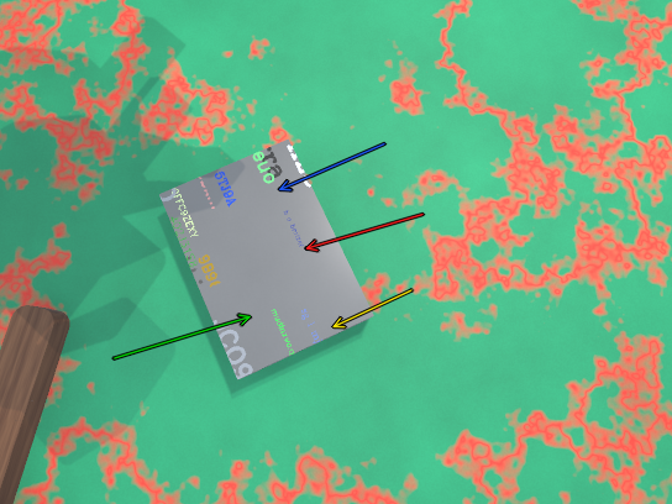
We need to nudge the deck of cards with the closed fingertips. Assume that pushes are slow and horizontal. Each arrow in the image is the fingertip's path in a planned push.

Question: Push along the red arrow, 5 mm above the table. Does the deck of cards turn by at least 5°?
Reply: No.

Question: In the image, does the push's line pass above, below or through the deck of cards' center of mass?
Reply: Through it

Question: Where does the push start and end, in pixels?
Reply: From (422, 214) to (306, 248)
